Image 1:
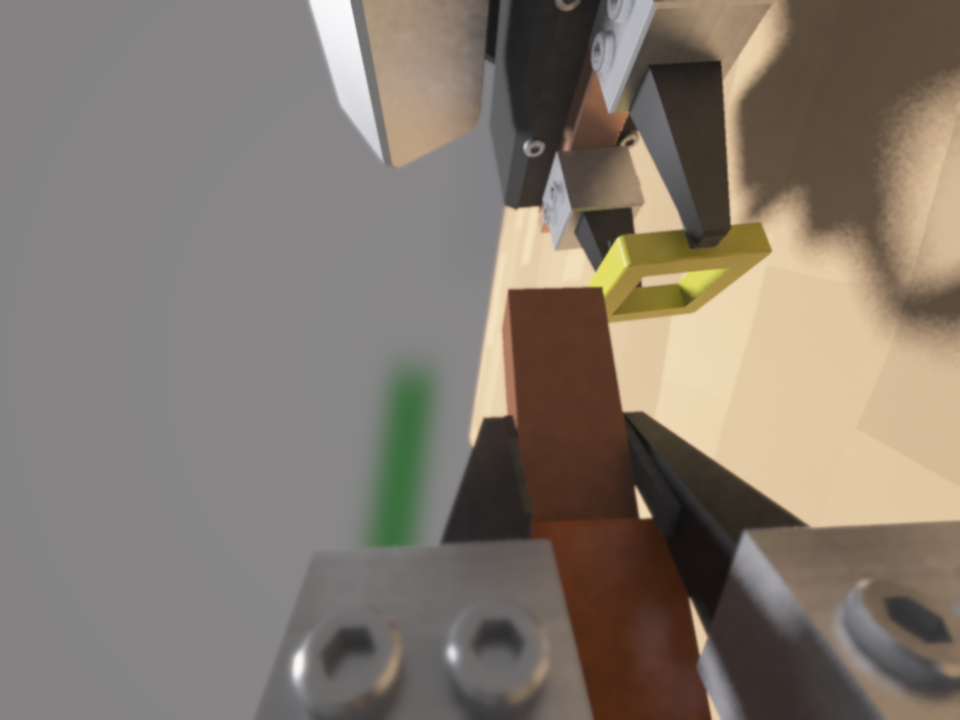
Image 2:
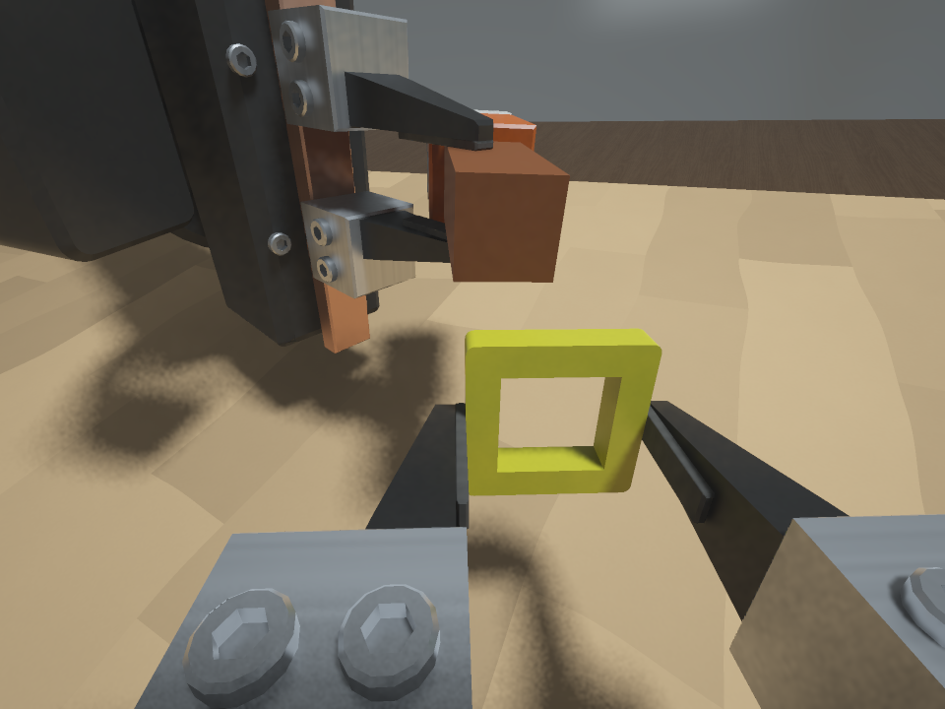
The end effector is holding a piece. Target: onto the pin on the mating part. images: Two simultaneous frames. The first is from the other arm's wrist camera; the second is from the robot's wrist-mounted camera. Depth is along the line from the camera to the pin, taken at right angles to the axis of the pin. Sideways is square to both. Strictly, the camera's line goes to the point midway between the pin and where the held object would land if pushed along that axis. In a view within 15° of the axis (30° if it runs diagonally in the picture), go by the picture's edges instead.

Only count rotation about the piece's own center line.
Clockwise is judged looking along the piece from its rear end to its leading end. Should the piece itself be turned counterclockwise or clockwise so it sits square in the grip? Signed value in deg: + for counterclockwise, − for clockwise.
0
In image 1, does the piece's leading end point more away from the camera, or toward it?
Toward
